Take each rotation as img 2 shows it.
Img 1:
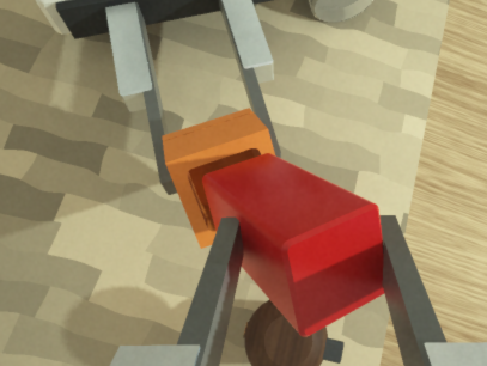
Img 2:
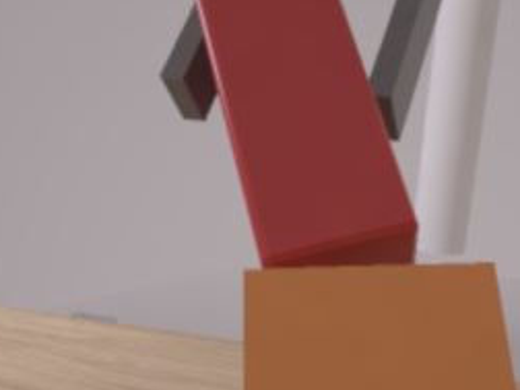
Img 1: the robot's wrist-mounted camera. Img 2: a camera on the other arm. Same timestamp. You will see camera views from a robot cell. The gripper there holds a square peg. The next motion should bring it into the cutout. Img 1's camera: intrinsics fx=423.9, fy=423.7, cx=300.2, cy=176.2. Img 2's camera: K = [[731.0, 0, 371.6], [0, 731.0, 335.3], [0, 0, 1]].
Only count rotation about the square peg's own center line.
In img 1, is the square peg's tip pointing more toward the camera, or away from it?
away
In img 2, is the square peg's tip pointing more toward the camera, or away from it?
toward
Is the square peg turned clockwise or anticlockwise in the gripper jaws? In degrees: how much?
10° clockwise
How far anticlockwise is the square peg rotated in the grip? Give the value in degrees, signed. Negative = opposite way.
-10
